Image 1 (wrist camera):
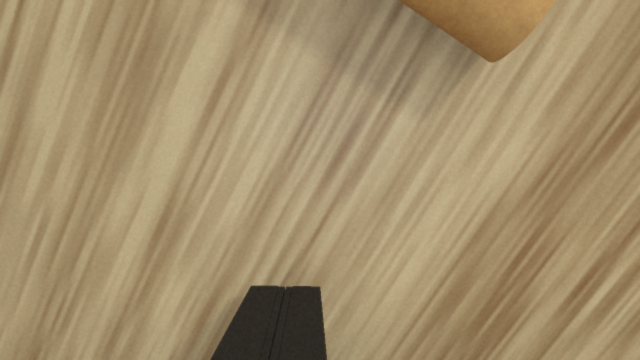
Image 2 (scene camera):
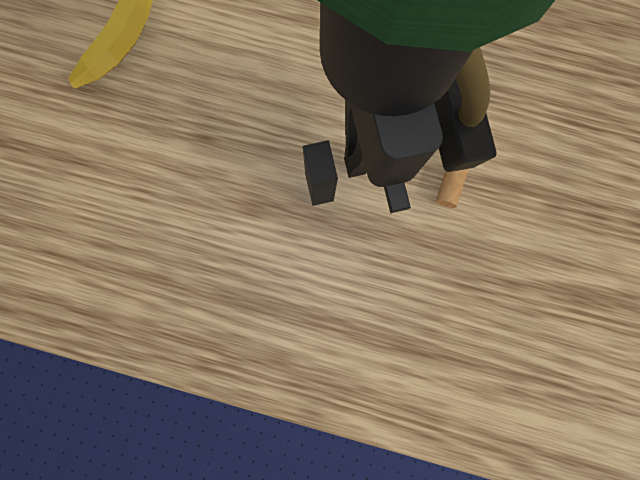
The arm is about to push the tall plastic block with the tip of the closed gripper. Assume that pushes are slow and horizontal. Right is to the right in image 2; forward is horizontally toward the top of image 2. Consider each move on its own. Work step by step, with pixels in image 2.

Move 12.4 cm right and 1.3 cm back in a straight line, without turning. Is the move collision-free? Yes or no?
Path of the gripper's tip: (354, 166) to (514, 182)
Height above the table: 0.7 cm to 0.7 cm
After 5.9 cm, a finger hits the rod at (442, 181).
Answer: No

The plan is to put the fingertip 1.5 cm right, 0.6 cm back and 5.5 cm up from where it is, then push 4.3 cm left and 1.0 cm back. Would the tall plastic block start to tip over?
Center of mass: (319, 176)
Path: (384, 153) to (320, 167)
The push is 6.2 cm up, and the edge of the base is 0.9 cm past the center of mass.
Tipping takes table friction over about 0.1, and most tables have more.
Answer: Yes.
